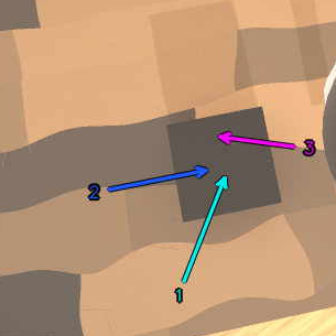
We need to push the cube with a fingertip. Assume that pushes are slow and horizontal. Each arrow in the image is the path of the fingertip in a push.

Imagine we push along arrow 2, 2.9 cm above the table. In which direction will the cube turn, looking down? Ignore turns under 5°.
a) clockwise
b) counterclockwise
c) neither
c

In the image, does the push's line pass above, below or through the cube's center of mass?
Through it

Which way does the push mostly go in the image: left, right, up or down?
right
